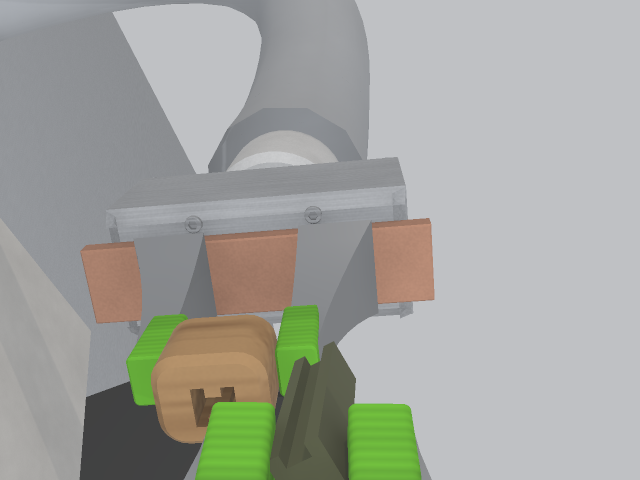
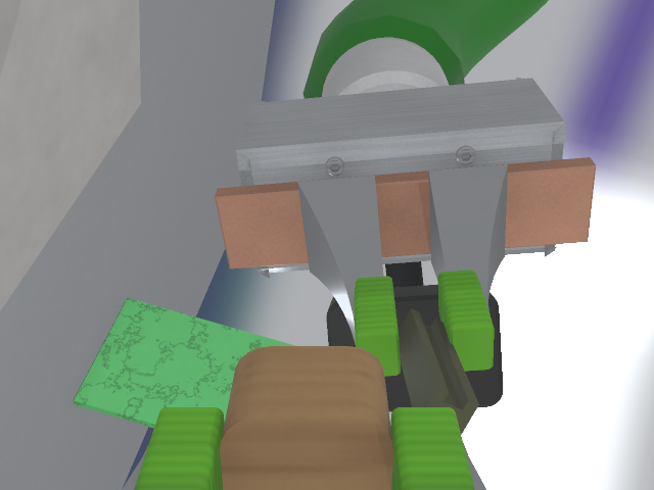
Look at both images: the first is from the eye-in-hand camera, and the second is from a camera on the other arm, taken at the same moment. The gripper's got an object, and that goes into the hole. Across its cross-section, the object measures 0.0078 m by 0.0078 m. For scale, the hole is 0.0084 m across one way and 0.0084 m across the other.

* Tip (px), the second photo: [447, 415]

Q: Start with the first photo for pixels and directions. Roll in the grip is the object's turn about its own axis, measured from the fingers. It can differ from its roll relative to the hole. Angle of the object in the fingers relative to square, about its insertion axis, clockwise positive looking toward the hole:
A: -30.0°

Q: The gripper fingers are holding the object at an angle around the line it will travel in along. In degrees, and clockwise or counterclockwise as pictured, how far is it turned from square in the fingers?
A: 30.0 degrees, counterclockwise

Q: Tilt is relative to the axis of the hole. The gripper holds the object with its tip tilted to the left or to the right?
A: The tip is tilted to the right.

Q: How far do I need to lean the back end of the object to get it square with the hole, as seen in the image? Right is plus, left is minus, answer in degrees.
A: 3.5°

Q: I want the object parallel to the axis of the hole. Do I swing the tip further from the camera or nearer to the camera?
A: Nearer
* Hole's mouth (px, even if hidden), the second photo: [314, 389]
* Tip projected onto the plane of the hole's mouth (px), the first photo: [326, 351]

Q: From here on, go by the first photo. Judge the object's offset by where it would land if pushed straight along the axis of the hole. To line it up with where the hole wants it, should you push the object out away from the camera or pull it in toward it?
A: Push out

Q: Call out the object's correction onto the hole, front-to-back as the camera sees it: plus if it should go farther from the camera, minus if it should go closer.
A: +16 mm
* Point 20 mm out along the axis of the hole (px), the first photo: [191, 477]

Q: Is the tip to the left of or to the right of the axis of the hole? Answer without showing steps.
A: Right

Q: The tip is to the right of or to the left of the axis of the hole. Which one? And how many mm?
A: Right, 18 mm
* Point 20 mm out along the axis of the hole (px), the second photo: [316, 320]
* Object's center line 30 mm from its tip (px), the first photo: [309, 460]
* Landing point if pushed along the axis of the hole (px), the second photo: [454, 441]
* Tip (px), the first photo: [325, 369]

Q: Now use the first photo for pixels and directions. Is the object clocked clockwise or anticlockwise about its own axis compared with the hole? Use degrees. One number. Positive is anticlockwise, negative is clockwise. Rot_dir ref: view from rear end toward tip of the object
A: 24.7

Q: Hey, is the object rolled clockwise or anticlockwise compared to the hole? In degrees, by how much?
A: Anticlockwise, 24.7°
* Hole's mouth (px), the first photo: [214, 407]
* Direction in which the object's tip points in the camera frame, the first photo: [0.08, -0.21, 0.97]
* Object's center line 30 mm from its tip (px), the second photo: [421, 337]
